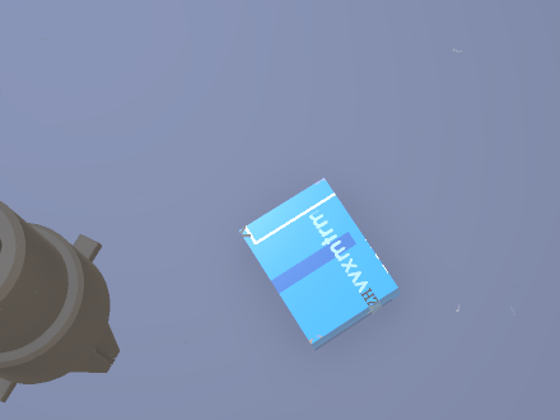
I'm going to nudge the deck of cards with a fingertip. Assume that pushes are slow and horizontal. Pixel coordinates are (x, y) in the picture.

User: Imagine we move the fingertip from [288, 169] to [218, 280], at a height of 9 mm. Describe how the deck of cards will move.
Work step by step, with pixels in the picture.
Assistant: In the picture, it goes mostly down.
The center of mass is at [319, 262].
The push's line passes left of the center of mass.
Pushing down, left of the center of mass, turns it counterclockwise.
Answer: It slides, and turns counterclockwise by about 20° (seen from above).
